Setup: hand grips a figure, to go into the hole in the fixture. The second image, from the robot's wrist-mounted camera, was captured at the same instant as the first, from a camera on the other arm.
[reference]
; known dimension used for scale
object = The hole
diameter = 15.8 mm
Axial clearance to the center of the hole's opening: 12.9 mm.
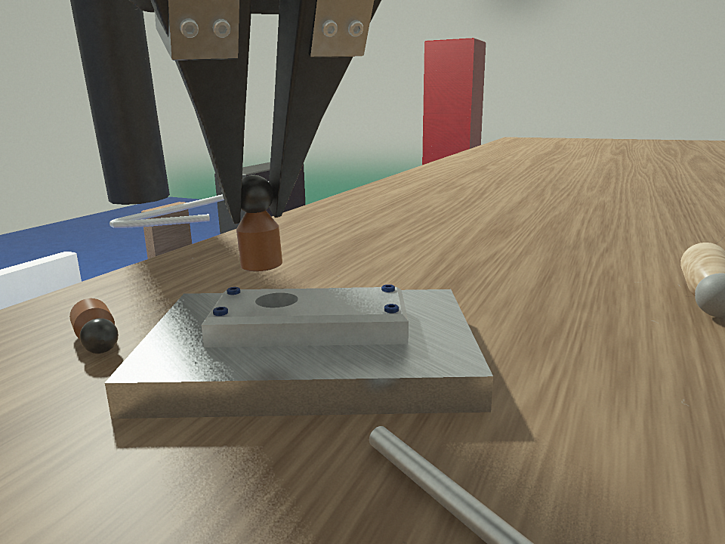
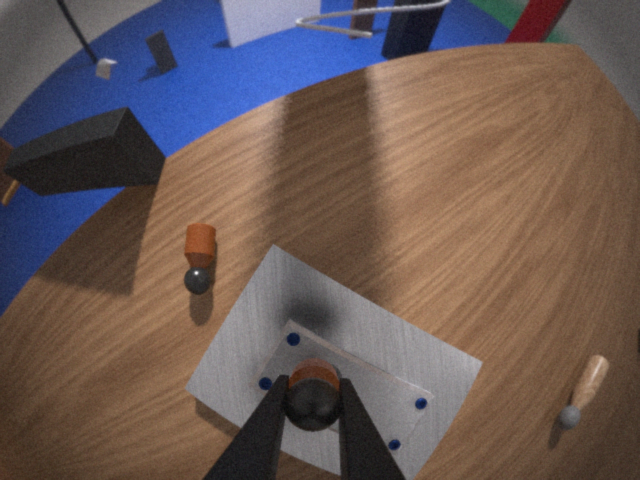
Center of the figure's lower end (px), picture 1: (261, 265)
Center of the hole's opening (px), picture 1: (276, 299)
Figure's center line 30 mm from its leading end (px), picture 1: (252, 183)
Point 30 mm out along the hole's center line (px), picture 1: (271, 220)
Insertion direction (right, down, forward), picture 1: [0.01, 0.95, 0.30]
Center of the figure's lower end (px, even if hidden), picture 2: (314, 379)
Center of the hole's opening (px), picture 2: (322, 381)
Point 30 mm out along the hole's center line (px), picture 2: (328, 407)
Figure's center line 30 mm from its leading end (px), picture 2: (312, 410)
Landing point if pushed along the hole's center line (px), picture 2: (313, 371)
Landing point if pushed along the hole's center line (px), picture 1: (264, 298)

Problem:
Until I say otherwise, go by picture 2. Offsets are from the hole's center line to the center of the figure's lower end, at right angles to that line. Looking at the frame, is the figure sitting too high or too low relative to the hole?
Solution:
Too high

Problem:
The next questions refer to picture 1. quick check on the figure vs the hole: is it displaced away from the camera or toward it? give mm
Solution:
away from the camera, 2.7 mm
